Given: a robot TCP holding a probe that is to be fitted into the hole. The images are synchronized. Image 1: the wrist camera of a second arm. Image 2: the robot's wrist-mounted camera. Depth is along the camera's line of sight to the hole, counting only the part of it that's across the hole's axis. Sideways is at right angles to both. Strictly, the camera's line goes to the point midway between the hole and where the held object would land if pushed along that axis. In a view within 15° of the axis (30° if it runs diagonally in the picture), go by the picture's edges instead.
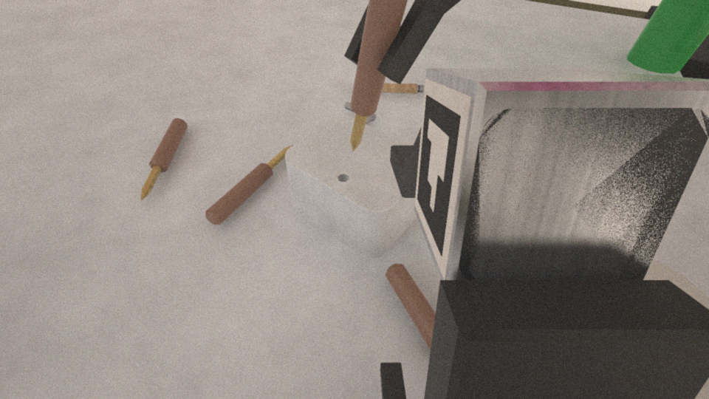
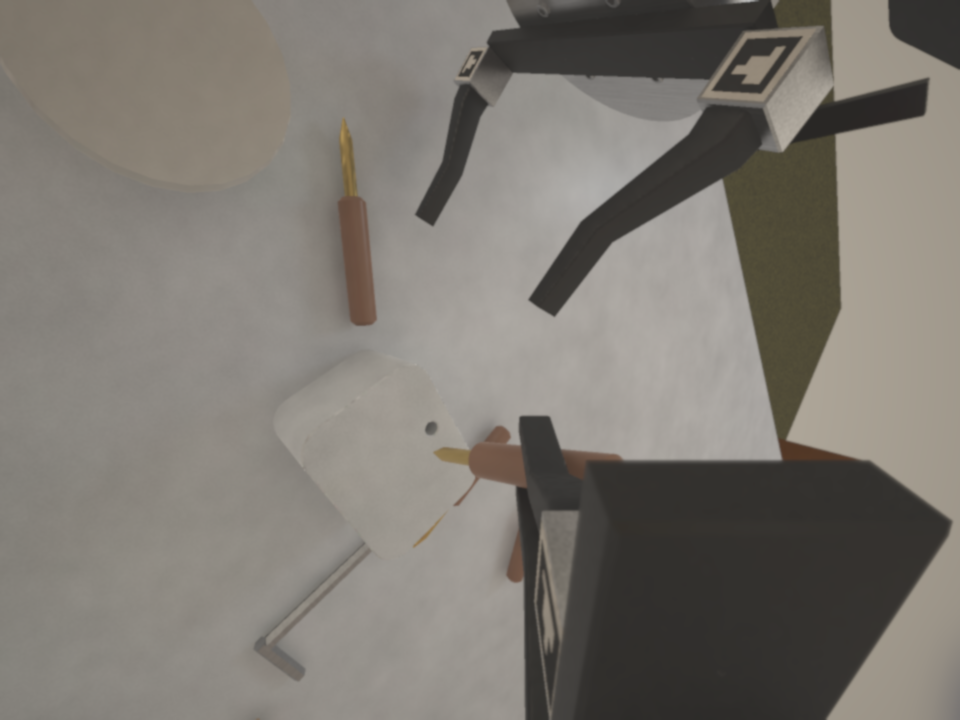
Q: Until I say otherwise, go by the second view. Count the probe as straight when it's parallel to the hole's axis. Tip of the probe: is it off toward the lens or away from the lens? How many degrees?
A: Away from the lens, 10°
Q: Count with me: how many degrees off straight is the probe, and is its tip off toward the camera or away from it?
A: 10 degrees, away from the camera.
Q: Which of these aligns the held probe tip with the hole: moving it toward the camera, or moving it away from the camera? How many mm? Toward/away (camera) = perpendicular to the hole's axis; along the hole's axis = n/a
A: away, 3.2 mm
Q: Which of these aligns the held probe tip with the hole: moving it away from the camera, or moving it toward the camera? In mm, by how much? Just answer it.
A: away, 3.2 mm
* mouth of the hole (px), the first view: [343, 177]
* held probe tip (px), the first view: [353, 150]
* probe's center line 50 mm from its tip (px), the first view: [370, 77]
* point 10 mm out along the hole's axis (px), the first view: [343, 163]
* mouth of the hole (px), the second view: [432, 428]
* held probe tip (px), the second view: [433, 452]
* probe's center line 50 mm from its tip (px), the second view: [513, 464]
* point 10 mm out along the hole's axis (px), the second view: [444, 435]
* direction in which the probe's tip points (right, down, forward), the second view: [-0.59, 0.11, 0.80]
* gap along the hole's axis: 13.3 mm
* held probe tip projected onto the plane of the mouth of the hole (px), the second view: [417, 442]
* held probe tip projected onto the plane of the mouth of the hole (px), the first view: [352, 168]
